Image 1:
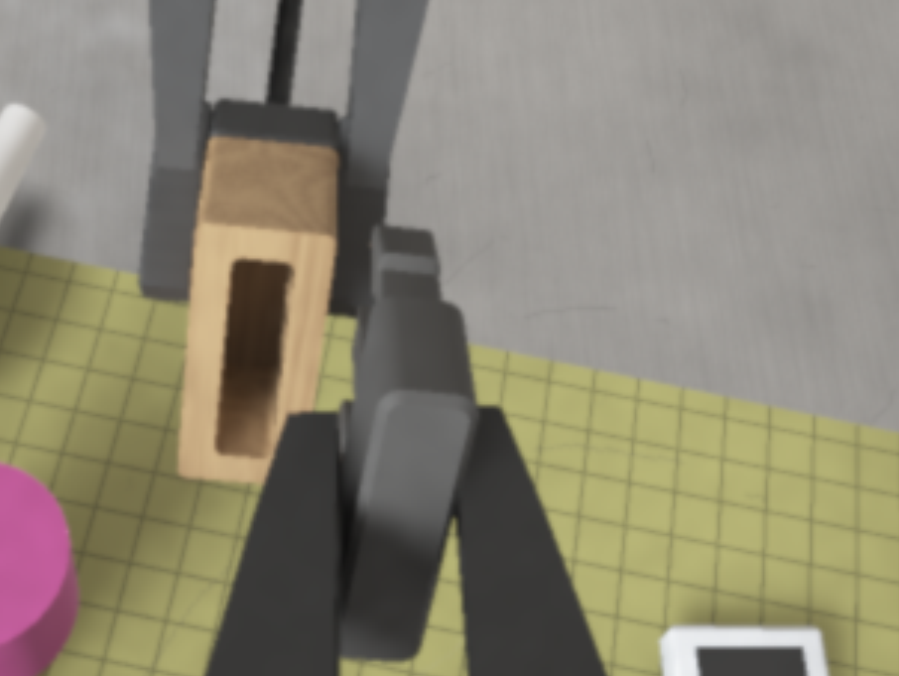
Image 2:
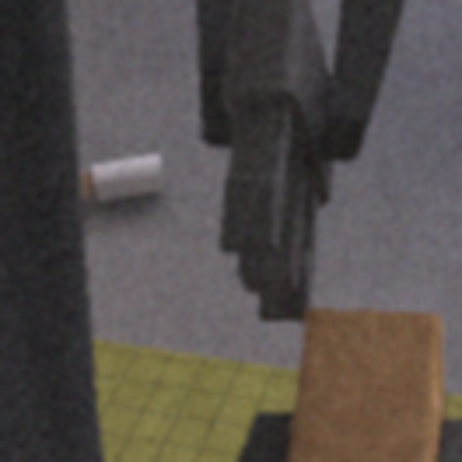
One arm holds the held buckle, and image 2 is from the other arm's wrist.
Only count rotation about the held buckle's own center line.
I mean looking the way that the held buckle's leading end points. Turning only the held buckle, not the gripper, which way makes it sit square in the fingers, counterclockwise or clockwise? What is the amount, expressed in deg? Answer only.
11.4° counterclockwise
